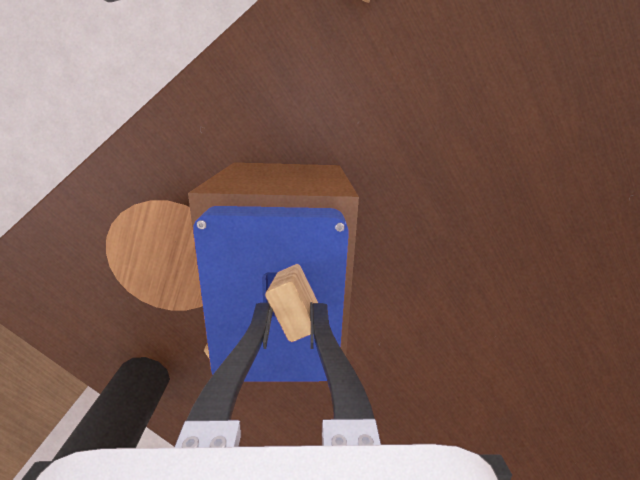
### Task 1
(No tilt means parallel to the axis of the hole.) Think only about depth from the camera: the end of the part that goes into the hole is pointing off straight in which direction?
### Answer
Away from the camera

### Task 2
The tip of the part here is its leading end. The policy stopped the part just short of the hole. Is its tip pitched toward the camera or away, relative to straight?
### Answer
Its tip is pitched away from the camera.

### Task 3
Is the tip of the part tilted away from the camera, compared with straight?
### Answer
Yes

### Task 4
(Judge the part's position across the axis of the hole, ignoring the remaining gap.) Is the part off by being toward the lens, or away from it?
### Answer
Toward the lens, 9.5 mm.

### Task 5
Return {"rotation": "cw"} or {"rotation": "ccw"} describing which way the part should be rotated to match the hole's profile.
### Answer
{"rotation": "cw"}

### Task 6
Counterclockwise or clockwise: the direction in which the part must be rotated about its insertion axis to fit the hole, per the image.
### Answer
clockwise

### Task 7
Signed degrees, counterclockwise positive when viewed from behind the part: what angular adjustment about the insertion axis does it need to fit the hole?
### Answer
-27

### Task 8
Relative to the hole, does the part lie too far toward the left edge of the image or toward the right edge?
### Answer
It lies too far toward the right edge.

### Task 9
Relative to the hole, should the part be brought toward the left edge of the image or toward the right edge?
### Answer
It should be brought toward the left edge.

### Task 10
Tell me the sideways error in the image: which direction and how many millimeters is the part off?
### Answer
Right, 10.4 mm

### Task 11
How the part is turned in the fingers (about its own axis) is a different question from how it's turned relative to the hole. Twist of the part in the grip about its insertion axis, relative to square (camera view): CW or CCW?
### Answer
CCW

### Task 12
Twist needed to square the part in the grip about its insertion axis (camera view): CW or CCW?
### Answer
CW

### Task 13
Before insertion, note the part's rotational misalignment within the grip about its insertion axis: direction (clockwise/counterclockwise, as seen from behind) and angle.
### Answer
Counterclockwise, 26°

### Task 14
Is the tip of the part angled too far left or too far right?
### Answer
Too far right

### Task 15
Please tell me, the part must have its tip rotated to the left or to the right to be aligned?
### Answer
To the left.

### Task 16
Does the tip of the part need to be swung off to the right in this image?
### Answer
No.
